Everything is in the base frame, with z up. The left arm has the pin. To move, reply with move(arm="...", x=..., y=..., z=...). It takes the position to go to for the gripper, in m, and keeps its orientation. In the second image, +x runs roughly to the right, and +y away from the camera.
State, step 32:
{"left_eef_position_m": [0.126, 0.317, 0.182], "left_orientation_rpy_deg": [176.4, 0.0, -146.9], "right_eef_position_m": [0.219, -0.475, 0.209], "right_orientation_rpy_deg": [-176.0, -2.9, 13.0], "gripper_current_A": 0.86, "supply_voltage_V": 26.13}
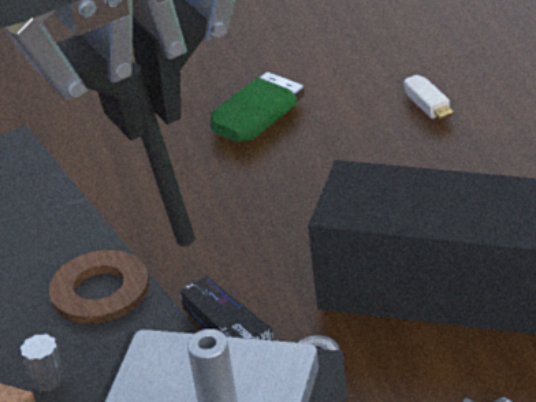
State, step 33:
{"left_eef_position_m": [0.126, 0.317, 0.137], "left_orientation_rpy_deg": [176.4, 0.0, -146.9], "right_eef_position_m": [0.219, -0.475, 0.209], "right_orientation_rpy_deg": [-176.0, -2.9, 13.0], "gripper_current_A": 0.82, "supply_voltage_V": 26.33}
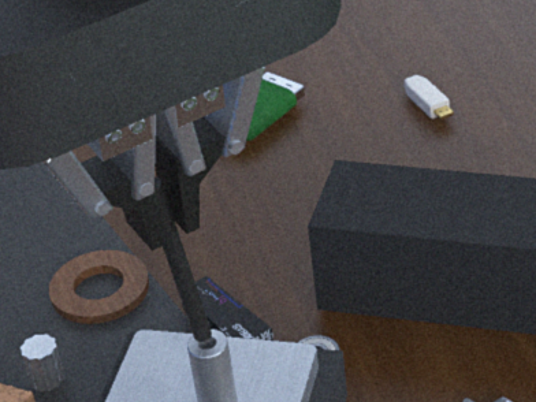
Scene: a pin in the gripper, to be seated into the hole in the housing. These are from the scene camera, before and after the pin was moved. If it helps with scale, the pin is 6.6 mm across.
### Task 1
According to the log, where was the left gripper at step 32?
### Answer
[0.126, 0.317, 0.182]
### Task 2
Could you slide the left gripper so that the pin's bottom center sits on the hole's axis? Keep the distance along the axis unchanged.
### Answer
move(arm="left", x=0.127, y=0.315, z=0.137)
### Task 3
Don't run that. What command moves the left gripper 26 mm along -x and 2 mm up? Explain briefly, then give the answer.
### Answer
Now at [0.126, 0.317, 0.137]
Move by [-0.026, 0.000, 0.002]
x: 0.126 - 0.026 = 0.100
y: 0.317 + 0.000 = 0.317
z: 0.137 + 0.002 = 0.139
Answer: move(arm="left", x=0.100, y=0.317, z=0.139)
